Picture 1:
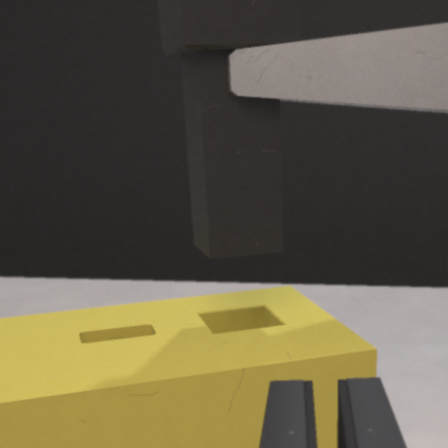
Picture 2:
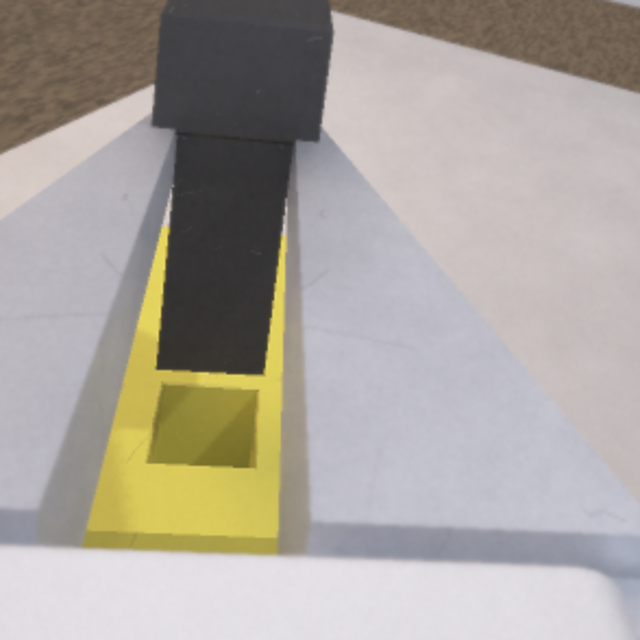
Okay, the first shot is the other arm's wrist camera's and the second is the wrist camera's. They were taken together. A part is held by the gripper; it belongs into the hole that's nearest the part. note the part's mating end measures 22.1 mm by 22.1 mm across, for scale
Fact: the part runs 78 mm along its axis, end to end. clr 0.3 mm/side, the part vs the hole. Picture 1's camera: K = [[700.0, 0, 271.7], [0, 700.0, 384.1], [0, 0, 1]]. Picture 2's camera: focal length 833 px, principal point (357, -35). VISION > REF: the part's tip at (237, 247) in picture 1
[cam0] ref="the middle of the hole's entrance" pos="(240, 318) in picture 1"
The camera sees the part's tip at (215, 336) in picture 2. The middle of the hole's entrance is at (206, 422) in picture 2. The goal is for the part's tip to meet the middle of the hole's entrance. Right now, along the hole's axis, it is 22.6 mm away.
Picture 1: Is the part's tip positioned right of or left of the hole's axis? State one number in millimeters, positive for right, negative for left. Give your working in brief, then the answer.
Lower end at (237, 247), hole at (240, 318)
Gap along the axis ≈ 22.6 mm
Pushed straight in, it lands at (240, 318)
Its miss has a component of 0.2 px right
Scale that way ≈ 3.15 px/mm
Offset = 0.2 / 3.15 = 0.1 mm
Answer: +0.1
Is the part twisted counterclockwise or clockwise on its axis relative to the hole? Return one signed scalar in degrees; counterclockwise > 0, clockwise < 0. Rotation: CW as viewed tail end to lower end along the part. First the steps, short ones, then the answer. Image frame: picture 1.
Across its lower end, its midline runs from (201, 251) to (271, 244)
Matched to the hole, that would run from (201, 251) to (271, 244)
So it's rolled about 0°
Answer: 0
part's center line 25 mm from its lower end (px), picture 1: (233, 162)
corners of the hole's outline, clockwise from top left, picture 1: (197, 312), (263, 304), (285, 324), (214, 333)
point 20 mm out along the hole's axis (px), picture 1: (237, 256)
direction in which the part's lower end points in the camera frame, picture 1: [0.03, 0.92, 0.39]
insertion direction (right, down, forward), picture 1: [0.03, 0.92, 0.39]
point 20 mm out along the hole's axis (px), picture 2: (214, 346)
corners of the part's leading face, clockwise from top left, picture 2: (171, 300), (267, 307), (264, 376), (155, 369)
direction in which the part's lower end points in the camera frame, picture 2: [-0.13, 0.96, 0.23]
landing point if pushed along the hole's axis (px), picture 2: (205, 422)
